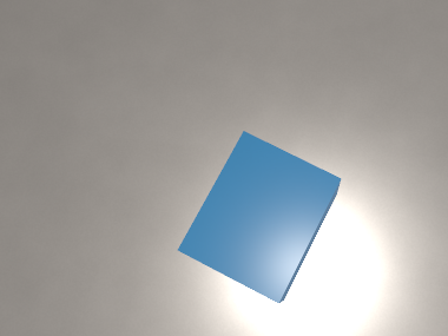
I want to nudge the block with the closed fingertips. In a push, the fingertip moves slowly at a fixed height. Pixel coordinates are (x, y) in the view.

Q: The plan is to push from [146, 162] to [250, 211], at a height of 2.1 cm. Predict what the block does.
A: It slides along with almost no turn.
